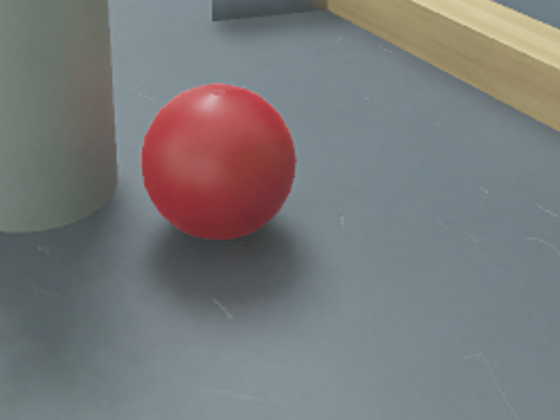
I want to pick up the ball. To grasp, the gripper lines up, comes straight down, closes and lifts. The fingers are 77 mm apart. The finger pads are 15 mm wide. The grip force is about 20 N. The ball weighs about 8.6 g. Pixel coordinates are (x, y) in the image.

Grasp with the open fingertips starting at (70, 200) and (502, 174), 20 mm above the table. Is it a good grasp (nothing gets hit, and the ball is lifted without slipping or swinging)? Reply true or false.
false
